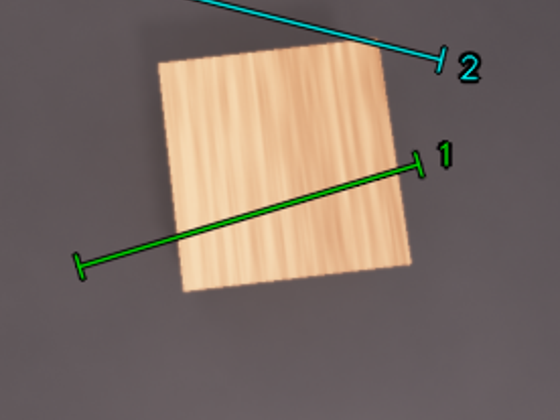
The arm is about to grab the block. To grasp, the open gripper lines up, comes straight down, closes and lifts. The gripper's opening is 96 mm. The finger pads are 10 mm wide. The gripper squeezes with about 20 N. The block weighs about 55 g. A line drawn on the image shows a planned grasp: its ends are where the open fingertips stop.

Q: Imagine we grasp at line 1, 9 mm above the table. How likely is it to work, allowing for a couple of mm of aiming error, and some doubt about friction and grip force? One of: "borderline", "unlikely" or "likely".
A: likely
